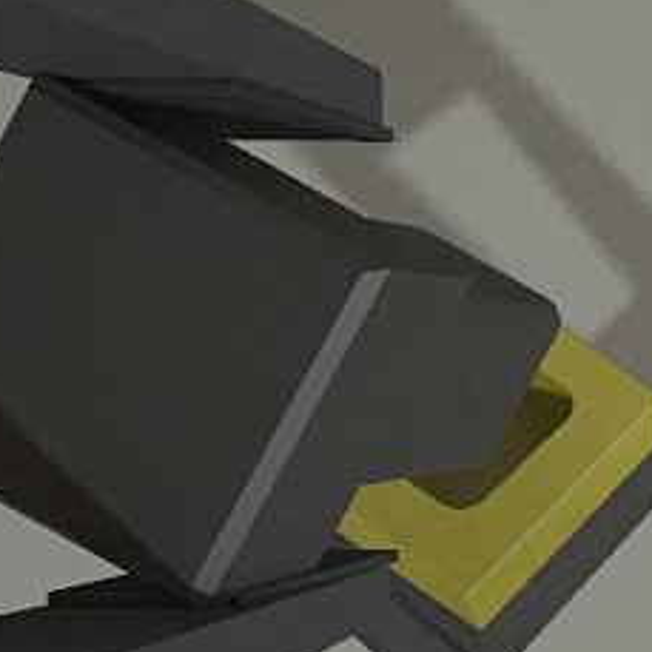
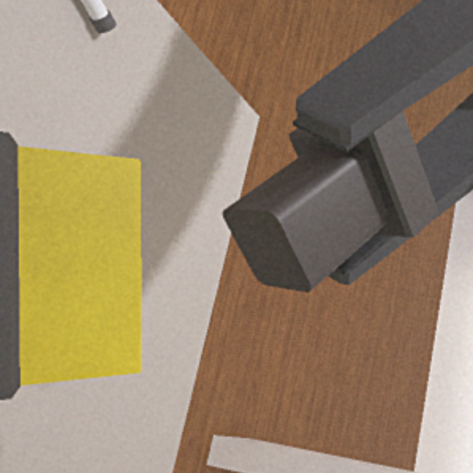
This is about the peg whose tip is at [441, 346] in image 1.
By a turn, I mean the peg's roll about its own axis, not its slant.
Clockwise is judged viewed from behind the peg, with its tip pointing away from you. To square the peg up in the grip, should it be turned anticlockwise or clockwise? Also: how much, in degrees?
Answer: 29° anticlockwise
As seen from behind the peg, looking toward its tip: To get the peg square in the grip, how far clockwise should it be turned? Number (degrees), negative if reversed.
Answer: -29
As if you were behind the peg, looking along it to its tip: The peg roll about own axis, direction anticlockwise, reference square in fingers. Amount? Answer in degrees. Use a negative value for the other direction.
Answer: -29
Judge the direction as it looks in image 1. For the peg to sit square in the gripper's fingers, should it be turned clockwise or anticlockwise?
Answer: Anticlockwise
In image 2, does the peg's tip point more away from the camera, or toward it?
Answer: Toward
